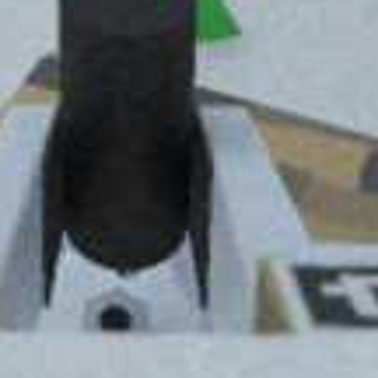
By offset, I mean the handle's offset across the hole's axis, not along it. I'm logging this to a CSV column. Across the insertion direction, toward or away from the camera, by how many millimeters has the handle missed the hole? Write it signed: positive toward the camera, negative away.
-3

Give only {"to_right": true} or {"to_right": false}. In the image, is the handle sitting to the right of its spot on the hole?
{"to_right": true}

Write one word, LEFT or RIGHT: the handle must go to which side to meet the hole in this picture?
LEFT

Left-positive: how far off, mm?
-2 mm
